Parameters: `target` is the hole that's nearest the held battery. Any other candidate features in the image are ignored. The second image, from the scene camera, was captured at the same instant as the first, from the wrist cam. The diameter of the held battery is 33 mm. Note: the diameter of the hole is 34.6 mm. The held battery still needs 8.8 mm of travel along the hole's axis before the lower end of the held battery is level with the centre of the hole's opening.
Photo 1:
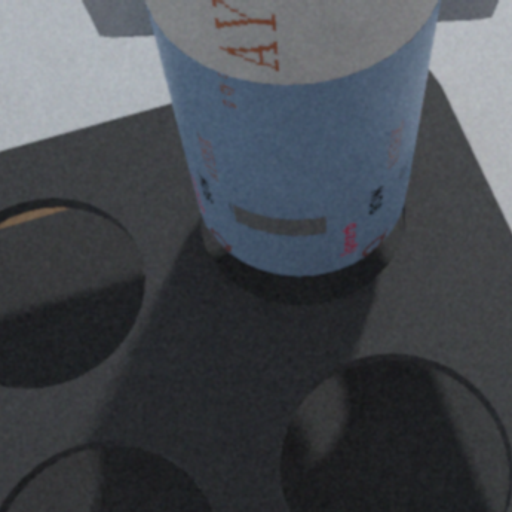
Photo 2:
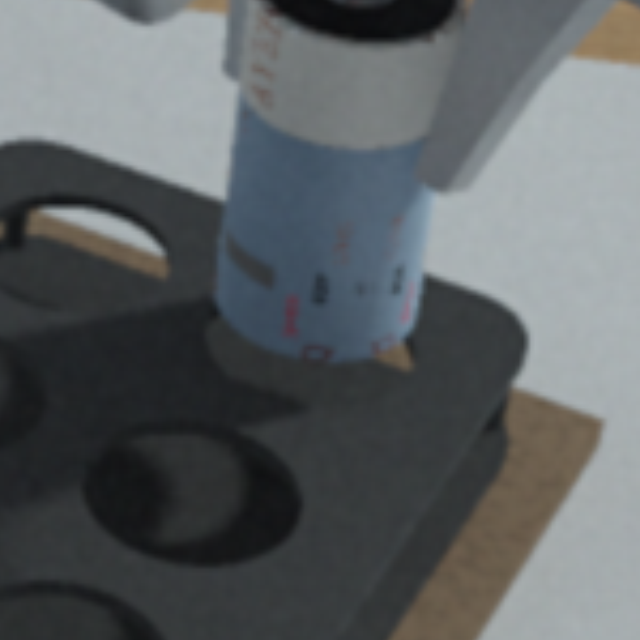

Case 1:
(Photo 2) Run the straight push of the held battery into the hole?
Yes. It's lined up and straight, so slide it straight in.

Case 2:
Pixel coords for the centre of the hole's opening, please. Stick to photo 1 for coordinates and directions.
[302, 211]

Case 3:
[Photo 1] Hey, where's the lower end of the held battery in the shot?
[301, 183]

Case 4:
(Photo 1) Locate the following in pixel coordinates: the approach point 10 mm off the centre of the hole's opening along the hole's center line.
[300, 177]

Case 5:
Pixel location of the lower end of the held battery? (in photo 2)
[314, 301]

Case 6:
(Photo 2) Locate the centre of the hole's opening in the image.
[309, 341]

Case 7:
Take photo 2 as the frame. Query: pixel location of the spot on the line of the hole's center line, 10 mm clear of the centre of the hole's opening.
[315, 294]

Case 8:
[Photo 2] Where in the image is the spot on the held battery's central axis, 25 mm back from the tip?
[331, 179]

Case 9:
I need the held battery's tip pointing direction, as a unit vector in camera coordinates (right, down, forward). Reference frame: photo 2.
[0.01, 0.83, 0.55]

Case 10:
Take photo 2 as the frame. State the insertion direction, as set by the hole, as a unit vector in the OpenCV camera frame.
[0.01, 0.83, 0.55]

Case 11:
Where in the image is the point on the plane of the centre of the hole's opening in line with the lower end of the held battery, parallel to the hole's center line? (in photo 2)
[308, 342]

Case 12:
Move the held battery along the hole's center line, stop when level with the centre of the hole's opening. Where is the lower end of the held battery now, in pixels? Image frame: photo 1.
[302, 212]
